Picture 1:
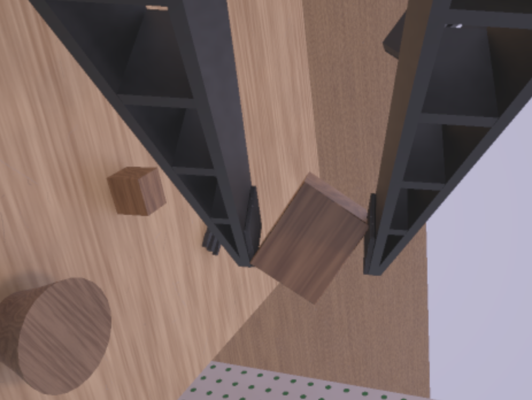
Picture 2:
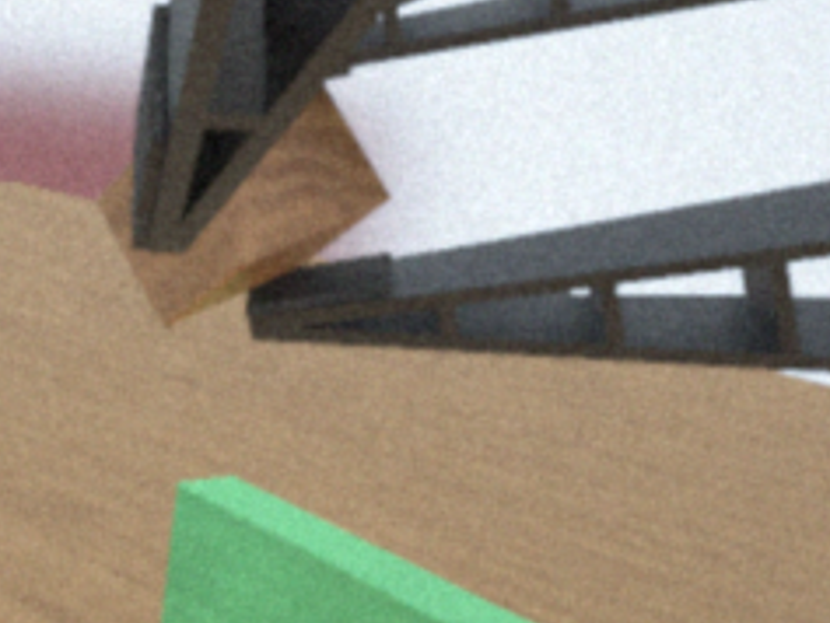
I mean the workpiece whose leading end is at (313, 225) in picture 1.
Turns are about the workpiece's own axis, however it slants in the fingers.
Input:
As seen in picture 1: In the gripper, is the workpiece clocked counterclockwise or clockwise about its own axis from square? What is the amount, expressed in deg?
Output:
clockwise, 31°
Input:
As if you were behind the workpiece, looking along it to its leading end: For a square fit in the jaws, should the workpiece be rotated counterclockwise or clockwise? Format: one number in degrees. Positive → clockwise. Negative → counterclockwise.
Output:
-31
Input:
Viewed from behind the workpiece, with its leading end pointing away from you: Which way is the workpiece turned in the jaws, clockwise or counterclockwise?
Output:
clockwise
